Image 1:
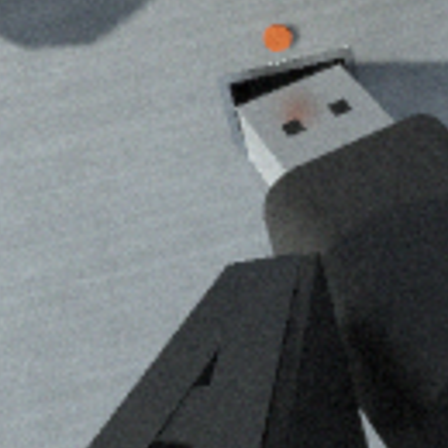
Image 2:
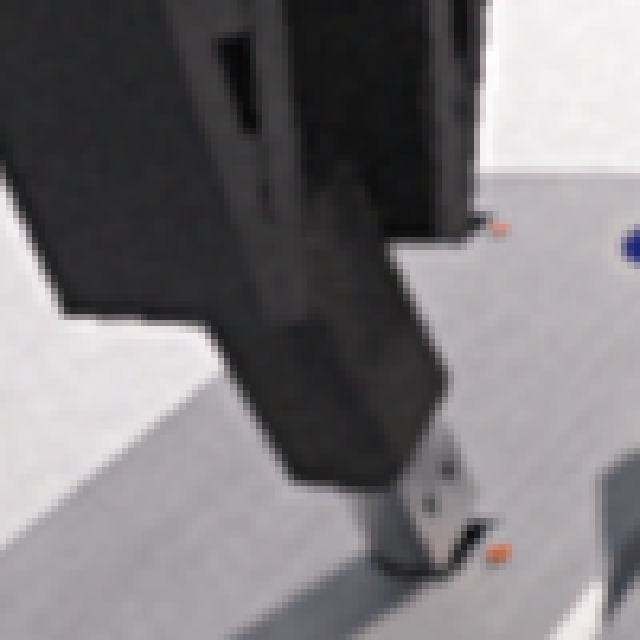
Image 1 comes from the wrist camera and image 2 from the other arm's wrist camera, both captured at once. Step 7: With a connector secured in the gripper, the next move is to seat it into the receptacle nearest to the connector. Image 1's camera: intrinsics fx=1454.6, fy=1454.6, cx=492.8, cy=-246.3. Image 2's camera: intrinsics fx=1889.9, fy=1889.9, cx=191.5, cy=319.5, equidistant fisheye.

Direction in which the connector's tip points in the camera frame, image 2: [0.40, 0.71, 0.58]
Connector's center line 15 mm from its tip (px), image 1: [382, 228]
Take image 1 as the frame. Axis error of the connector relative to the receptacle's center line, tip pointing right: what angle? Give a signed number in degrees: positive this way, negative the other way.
-19.4
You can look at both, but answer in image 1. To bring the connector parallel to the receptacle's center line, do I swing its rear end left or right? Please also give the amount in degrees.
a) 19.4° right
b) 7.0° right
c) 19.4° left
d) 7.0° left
c
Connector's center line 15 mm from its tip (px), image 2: [357, 403]
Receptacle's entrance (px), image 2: [426, 545]
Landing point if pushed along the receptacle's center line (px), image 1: [297, 116]
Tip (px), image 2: [422, 530]
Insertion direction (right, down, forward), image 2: [0.22, 0.90, 0.37]
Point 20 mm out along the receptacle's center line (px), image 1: [305, 289]
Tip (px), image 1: [298, 127]
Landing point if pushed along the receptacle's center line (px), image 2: [425, 545]
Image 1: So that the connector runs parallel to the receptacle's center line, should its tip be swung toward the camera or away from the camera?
Toward
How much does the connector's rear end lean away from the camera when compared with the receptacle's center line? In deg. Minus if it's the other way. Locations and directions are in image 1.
-2.9
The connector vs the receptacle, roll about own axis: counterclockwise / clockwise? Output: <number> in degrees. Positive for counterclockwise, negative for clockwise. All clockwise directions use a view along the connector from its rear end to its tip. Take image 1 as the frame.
0.0
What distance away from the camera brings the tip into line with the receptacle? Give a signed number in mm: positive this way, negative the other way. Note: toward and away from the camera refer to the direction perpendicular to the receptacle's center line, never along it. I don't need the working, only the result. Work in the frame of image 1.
0
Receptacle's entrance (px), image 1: [297, 115]
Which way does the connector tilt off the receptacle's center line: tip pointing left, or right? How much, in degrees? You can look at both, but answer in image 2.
11.3° right
